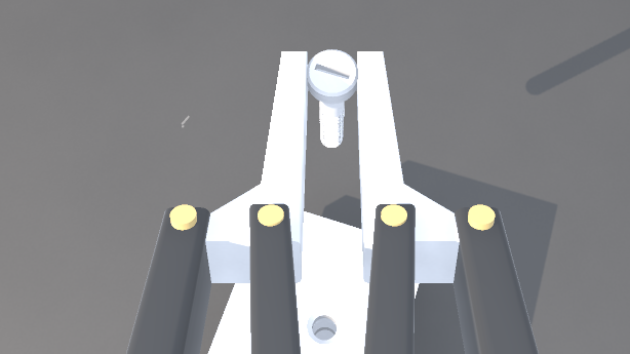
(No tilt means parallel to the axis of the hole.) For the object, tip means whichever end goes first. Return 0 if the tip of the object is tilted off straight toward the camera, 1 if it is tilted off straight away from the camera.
1

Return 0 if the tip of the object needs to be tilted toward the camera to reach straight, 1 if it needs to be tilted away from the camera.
0

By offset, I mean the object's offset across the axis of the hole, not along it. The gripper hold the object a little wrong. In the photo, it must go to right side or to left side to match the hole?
Left side

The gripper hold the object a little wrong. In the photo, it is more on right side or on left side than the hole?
Right side

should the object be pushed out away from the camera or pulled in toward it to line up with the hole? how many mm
pulled in toward the camera, 45.2 mm

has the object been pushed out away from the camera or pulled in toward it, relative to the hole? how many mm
pushed out away from the camera, 45.2 mm
